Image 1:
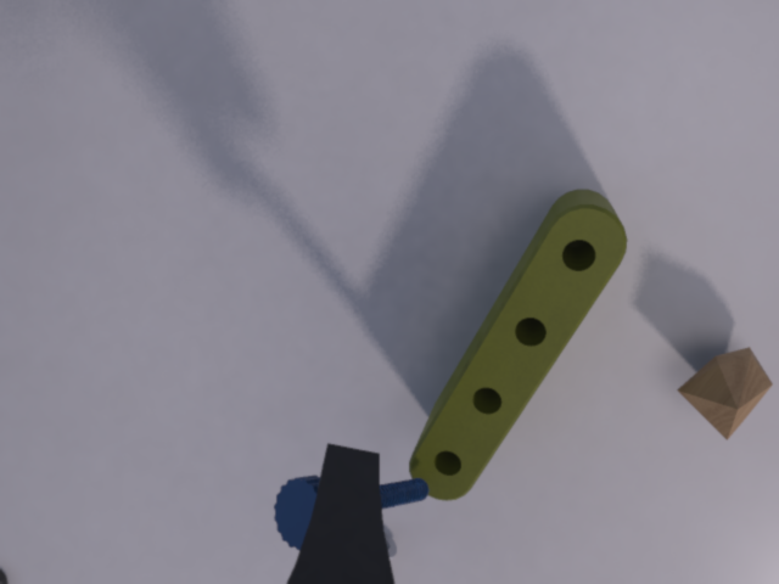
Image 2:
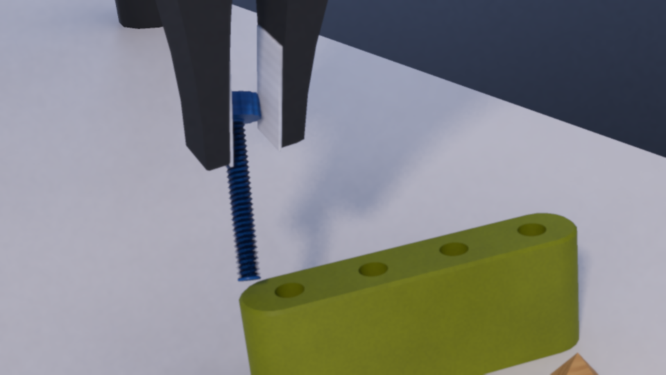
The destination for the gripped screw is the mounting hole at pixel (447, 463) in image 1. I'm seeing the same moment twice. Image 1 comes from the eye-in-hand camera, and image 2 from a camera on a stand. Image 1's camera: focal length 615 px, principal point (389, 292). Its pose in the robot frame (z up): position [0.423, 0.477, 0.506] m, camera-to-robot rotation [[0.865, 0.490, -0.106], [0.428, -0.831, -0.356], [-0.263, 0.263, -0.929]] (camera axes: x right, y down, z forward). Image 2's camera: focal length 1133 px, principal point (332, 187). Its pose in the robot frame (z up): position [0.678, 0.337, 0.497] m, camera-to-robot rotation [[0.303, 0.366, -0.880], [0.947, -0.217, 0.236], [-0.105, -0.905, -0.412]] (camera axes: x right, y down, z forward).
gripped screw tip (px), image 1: (420, 489)
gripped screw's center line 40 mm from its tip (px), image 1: (315, 509)
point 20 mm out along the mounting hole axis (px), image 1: (432, 507)
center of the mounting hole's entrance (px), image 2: (289, 290)
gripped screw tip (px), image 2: (249, 280)
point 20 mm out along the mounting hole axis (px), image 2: (279, 216)
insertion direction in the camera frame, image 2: [0.11, 0.91, 0.41]
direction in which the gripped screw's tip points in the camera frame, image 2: [0.11, 0.98, -0.13]
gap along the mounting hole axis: 3.7 mm
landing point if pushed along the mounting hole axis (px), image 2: (251, 293)
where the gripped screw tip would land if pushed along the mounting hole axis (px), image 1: (423, 481)
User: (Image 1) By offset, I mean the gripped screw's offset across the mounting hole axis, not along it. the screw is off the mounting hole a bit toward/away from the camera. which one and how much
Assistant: away, 8.2 mm
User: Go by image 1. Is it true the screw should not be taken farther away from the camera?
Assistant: Yes
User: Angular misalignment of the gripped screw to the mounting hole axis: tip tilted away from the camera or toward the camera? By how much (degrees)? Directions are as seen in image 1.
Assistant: away, 15 deg
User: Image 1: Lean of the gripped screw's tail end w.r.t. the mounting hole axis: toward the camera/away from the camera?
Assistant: toward
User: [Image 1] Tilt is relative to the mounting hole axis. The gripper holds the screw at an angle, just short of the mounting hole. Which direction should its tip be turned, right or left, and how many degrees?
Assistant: Left, 28 degrees
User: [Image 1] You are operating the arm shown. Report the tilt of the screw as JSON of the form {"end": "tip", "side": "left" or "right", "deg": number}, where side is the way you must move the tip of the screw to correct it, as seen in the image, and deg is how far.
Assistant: {"end": "tip", "side": "left", "deg": 28}
